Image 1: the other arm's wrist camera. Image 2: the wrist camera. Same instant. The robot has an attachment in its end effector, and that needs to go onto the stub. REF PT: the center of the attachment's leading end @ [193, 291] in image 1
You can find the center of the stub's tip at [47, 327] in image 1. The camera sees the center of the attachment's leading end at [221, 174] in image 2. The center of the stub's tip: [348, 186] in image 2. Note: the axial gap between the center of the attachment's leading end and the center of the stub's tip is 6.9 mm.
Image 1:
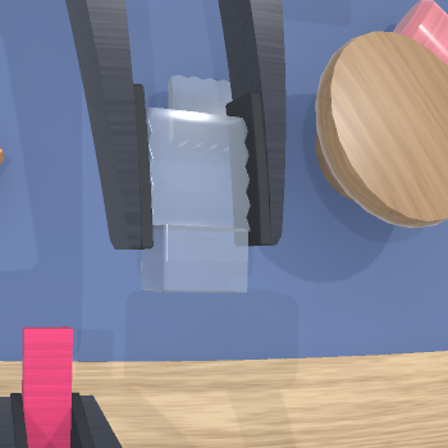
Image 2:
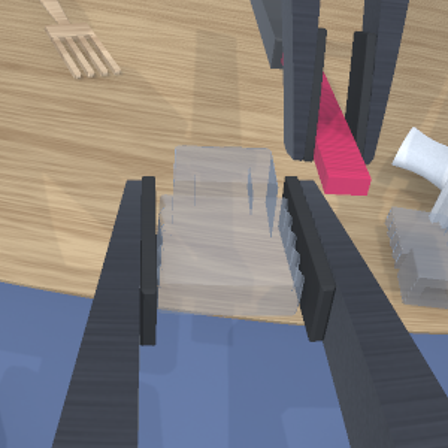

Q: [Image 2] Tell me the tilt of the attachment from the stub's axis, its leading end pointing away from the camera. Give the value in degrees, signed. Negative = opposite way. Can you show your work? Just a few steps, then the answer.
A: If it were straight, the attachment would be seen about 34° from end-on
It's seen about 33° from end-on
Its back end leans 34 - 33 = 1° closer to the camera, so its leading end points farther from the camera
=> 1
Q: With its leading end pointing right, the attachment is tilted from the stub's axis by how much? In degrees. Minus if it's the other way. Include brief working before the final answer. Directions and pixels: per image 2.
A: Leading end at [221, 174]
30 mm back along its center line: [228, 287]
If it were straight, that would be at [231, 289]
The difference has a component of 3.1 px left
At about 6.97 px/mm, that's 3.1 / 6.97 = 0.4 mm
Its back end leans asin(0.4 / 30) = 1° that way, so its leading end points right
=> 1
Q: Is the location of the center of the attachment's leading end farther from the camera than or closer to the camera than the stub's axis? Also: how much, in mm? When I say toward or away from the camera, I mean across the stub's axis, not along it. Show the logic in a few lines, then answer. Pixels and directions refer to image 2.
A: Image 2: leading end at [221, 174], stub at [348, 186]
Image 1: leading end at [193, 291], stub at [47, 327]
Let g be the gap along the axis, d the offset away from image 2's camera, and s the offset to the right in image 2
s ≈ -22.7 mm
In image 2 it looks -10.0 mm out along the axis: 0.61 g + 0.79 d + 0.11 s = -10.0
In image 1 it looks 6.7 mm out along the axis: 0.99 g + 0.09 d - 0.05 s = 6.7
Solving: g = 7.0 mm, d = -14.9 mm
=> closer, 14.9 mm
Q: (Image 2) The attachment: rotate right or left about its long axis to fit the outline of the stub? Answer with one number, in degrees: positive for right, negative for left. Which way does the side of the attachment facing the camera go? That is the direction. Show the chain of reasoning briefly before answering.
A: Across its leading end, its midline runs from [174, 173] to [268, 176]
Matched to the stub, that would run from [174, 170] to [268, 178]
So it's rolled about 3° left
=> 3
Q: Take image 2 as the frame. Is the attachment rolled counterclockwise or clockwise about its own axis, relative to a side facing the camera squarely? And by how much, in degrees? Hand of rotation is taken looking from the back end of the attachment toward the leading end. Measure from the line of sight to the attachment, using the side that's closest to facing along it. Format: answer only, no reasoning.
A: clockwise, 7°
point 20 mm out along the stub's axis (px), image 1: [47, 220]
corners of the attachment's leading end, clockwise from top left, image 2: [175, 144], [271, 147], [265, 203], [173, 200]
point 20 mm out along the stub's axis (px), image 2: [371, 250]
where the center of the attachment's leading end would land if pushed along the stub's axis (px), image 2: [219, 154]
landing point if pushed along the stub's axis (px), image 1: [192, 328]
